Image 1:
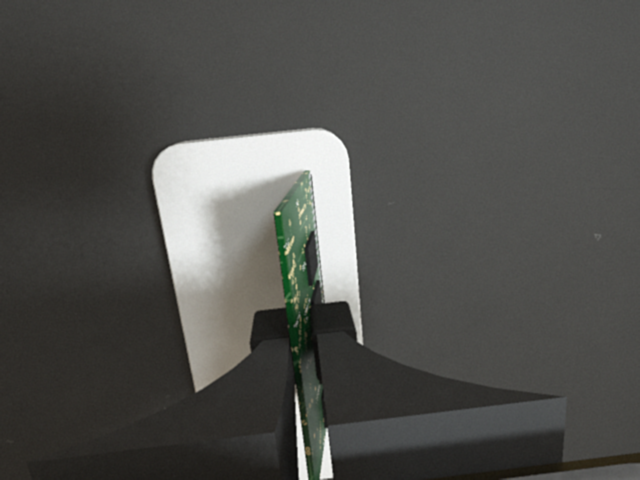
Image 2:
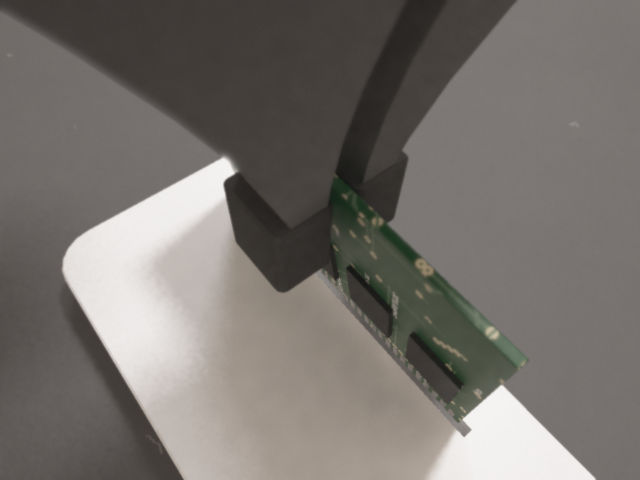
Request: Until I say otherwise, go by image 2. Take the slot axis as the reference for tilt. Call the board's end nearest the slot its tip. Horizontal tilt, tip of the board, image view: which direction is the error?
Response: Right
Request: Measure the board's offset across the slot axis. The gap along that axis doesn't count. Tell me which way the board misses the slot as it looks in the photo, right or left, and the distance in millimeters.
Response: Left, 1.5 millimeters
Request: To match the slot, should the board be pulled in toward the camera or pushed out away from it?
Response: Pulled in
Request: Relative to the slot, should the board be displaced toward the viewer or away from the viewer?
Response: Toward the viewer
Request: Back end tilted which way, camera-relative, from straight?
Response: Toward the camera.
